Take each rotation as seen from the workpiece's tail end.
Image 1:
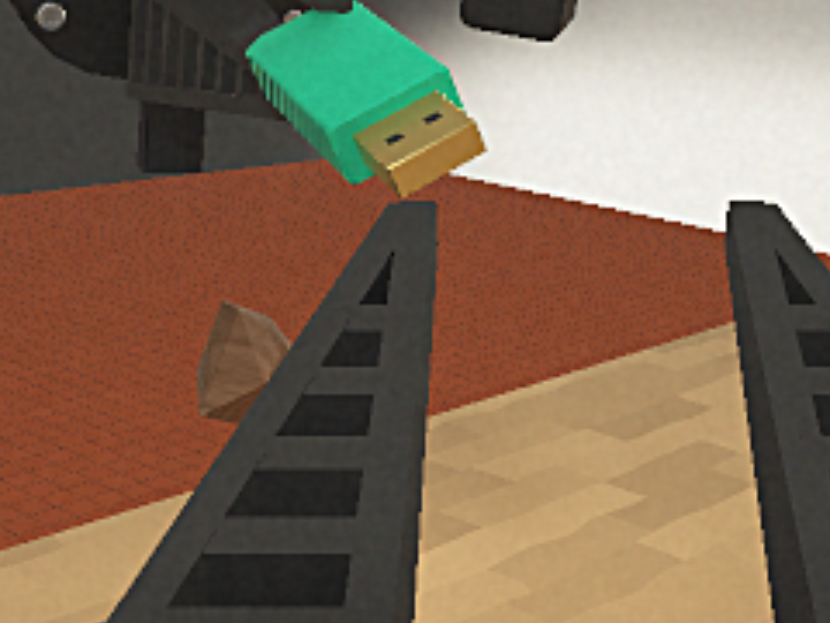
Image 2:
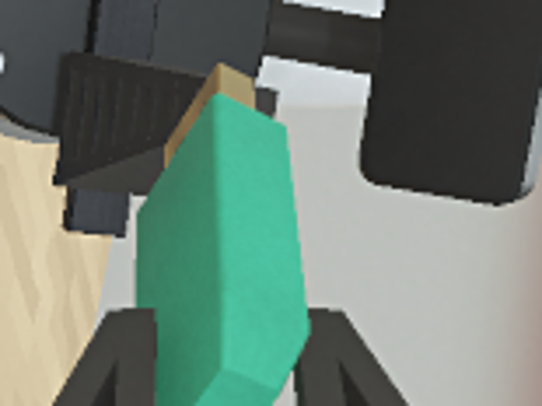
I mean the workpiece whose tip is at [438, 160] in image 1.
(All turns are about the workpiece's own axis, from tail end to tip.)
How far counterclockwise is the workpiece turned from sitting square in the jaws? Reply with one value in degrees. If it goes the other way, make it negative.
-29

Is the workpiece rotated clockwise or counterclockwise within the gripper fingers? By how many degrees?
29° clockwise
